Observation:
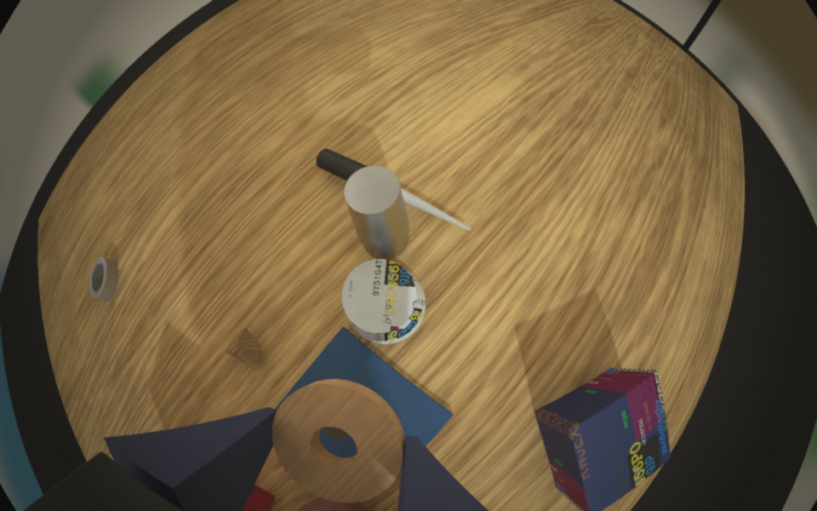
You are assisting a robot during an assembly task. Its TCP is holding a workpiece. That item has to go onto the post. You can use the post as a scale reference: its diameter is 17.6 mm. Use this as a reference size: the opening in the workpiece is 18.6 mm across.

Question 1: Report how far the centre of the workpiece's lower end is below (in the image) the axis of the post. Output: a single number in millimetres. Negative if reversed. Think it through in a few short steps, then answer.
Leading end at (340, 438), post at (337, 421)
Gap along the axis ≈ 13.1 mm
Pushed straight on, it lands at (348, 429)
Its miss has a component of 7.1 px toward the bottom of the picture
Scale that way ≈ 2.02 px/mm
Offset = 7.1 / 2.02 = 3.5 mm
So: +3.5
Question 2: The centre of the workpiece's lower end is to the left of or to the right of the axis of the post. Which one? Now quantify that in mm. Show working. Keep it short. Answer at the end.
Leading end at (340, 438), post at (337, 421)
Gap along the axis ≈ 13.1 mm
Pushed straight on, it lands at (348, 429)
Its miss has a component of 10.2 px right
Scale that way ≈ 2.15 px/mm
Offset = 10.2 / 2.15 = 4.7 mm
So: Right, 4.7 mm
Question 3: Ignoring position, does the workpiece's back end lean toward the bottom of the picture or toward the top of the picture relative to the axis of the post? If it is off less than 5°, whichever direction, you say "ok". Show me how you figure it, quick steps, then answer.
Leading end at (340, 438)
10 mm back along its center line: (333, 447)
If it were straight, that would be at (334, 446)
The difference has a component of 1.5 px toward the bottom of the picture
At about 2.33 px/mm, that's 1.5 / 2.33 = 0.6 mm
Its back end leans asin(0.6 / 10) = 3° that way, so its leading end points toward the top of the picture
So: ok
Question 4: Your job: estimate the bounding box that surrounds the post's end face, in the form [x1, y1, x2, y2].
[319, 403, 356, 439]
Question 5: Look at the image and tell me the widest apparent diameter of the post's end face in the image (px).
39 px
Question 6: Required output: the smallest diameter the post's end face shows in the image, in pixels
34 px
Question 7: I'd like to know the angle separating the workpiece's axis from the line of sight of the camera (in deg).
28°
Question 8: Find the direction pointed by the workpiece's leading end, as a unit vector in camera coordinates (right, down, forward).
[0.03, 0.22, 0.98]
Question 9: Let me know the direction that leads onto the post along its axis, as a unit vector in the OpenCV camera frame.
[0.02, 0.28, 0.96]
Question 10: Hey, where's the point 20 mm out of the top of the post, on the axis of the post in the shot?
(324, 434)
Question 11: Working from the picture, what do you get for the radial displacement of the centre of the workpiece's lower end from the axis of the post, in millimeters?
5.9 mm
